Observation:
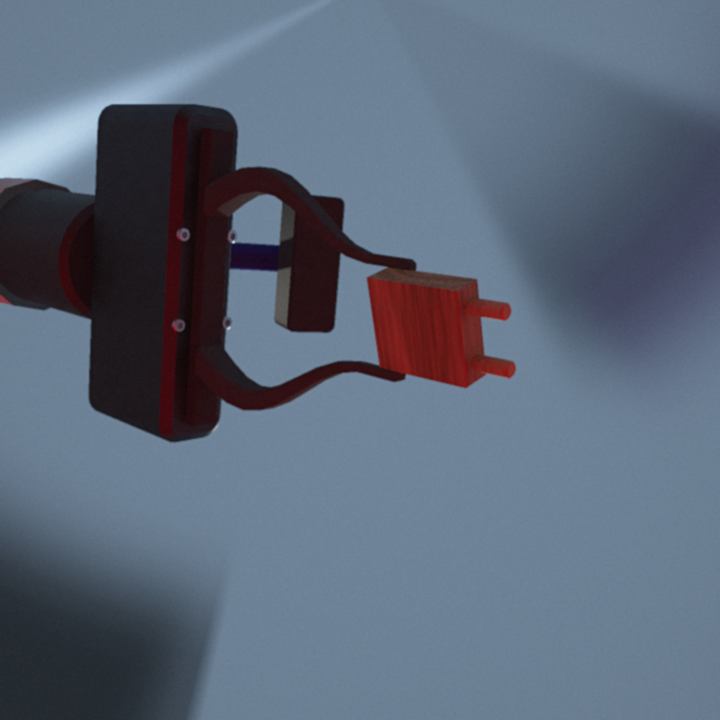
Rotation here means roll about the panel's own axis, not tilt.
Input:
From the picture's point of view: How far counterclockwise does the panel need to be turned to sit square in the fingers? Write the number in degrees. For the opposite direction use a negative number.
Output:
-18
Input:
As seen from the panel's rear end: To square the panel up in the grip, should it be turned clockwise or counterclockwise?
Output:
Counterclockwise
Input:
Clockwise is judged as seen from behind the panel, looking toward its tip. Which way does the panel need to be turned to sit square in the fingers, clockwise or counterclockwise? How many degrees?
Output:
Counterclockwise, 18 degrees
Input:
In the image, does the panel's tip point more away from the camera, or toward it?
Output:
Toward
